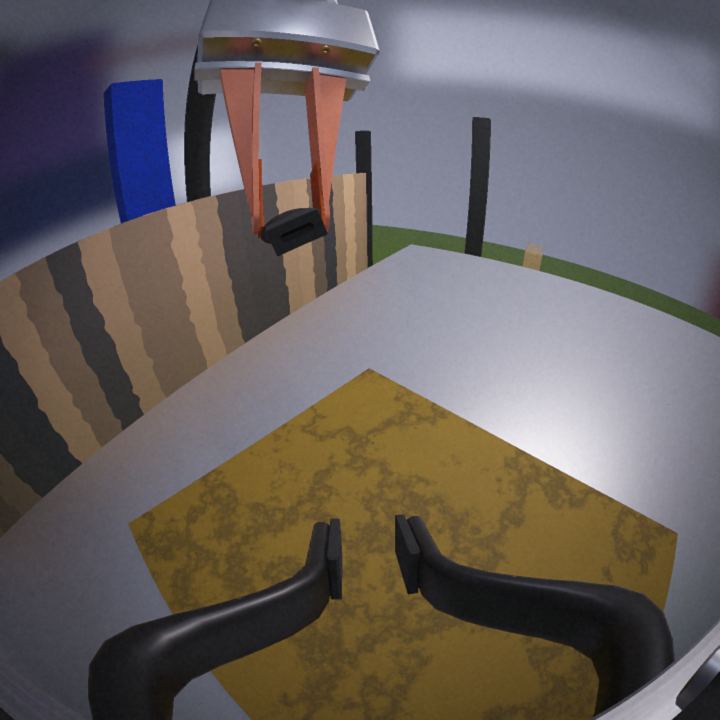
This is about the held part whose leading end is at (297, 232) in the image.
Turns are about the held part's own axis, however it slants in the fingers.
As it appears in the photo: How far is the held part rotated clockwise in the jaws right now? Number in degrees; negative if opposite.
-24
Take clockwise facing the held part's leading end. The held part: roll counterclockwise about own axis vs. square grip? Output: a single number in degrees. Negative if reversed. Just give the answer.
+24
